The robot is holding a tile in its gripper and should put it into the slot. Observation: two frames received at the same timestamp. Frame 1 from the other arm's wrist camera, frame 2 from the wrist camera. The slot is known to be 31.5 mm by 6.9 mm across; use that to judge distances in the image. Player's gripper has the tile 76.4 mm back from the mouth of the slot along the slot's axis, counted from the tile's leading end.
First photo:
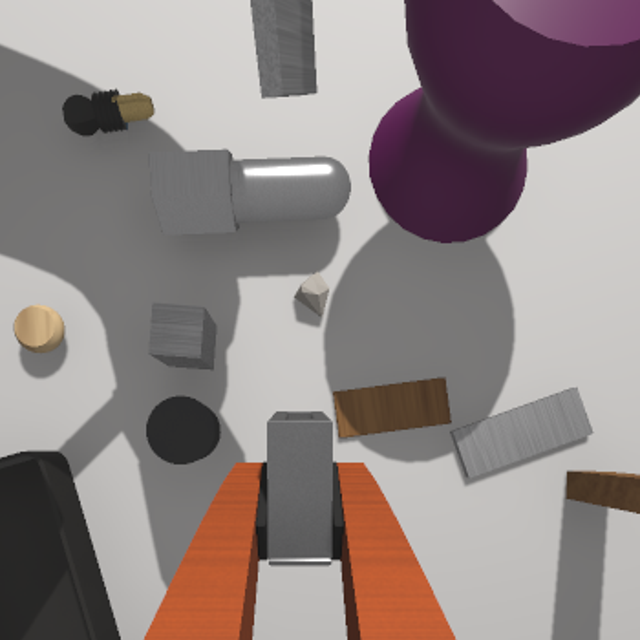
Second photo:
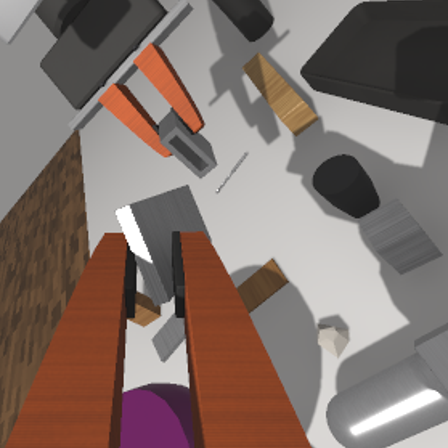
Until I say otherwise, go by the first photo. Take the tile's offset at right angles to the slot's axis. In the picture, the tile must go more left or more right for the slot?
More right
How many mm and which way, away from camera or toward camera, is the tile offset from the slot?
7 mm toward the camera.
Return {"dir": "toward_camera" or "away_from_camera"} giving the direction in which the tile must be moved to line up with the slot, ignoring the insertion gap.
{"dir": "away_from_camera"}
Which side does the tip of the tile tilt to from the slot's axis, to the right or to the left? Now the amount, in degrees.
right, 6 degrees
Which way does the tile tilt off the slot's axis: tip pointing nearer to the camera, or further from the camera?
further
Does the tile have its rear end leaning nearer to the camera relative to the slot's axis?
yes
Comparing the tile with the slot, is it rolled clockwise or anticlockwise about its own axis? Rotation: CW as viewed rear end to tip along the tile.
clockwise
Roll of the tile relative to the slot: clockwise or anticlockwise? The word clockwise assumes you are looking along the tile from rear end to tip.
clockwise
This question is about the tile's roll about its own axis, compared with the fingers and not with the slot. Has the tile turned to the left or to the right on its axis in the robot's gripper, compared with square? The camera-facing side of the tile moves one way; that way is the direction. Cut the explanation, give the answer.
right
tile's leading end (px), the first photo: (292, 95)
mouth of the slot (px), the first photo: (299, 414)
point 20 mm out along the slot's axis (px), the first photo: (299, 340)
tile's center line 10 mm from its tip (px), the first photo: (287, 38)
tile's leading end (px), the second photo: (195, 214)
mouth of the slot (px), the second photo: (189, 154)
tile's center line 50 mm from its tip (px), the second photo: (168, 235)
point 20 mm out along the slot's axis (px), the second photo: (191, 168)
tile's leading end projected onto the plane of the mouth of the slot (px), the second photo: (183, 146)
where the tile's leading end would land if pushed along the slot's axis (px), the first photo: (293, 416)
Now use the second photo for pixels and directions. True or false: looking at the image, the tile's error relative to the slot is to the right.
False
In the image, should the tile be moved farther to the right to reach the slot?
Yes
